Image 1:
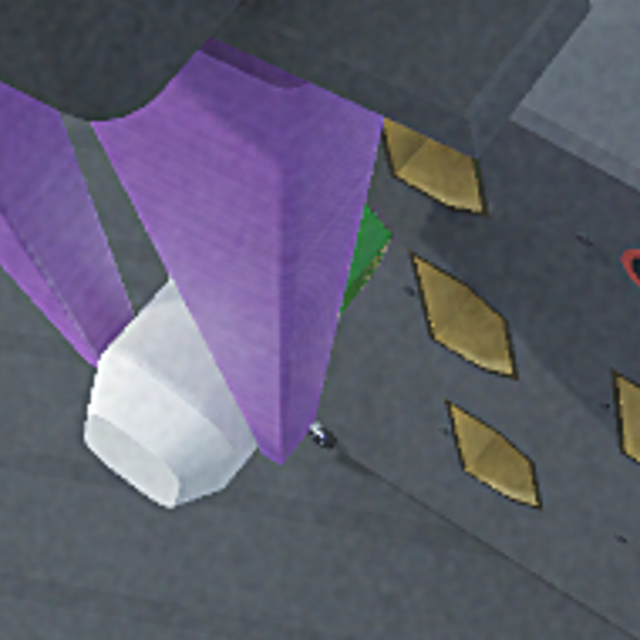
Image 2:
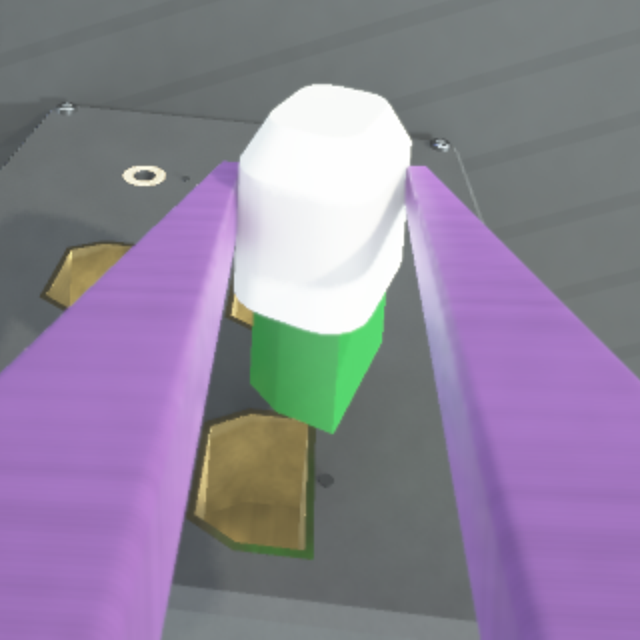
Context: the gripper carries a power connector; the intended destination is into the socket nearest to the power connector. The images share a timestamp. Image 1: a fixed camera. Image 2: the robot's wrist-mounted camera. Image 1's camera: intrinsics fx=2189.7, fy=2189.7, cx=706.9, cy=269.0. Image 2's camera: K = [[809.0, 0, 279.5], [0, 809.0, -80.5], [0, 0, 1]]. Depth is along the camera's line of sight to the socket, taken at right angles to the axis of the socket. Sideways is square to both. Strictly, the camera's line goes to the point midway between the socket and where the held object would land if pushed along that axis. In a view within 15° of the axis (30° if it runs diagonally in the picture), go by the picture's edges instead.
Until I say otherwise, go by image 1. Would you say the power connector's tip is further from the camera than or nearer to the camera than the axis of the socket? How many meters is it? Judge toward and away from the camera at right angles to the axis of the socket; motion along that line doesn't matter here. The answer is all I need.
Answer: Further, 0.011 m
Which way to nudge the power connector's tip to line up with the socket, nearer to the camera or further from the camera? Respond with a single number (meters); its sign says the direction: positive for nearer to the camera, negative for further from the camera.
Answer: 0.011
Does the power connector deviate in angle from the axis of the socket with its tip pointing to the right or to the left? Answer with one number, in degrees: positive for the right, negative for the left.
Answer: -2
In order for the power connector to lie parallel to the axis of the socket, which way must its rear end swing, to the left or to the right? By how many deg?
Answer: Left, 2°
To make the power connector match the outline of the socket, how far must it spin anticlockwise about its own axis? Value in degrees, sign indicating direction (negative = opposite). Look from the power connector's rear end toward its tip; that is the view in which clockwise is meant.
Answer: 22
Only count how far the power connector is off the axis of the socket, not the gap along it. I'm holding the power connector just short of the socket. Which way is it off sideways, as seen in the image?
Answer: Left.
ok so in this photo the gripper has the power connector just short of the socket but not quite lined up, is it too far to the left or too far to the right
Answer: too far to the left
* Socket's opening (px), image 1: [429, 150]
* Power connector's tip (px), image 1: [340, 220]
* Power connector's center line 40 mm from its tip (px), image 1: [133, 458]
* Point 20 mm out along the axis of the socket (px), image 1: [327, 262]
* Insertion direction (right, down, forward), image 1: [0.56, -0.70, 0.44]
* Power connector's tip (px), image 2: [314, 369]
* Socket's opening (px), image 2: [254, 473]
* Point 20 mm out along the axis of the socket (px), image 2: [265, 345]
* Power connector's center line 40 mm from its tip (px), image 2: [330, 111]
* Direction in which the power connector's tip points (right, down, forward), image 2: [-0.05, 0.99, 0.15]
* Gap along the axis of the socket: 0.011 m
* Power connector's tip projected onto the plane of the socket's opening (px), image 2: [308, 433]
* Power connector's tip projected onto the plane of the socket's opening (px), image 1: [392, 163]
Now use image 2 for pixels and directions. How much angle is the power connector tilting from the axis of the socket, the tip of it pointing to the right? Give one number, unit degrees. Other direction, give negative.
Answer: 2
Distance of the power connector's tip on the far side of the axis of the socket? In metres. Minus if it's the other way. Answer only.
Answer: 0.008
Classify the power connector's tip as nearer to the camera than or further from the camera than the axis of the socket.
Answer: Further
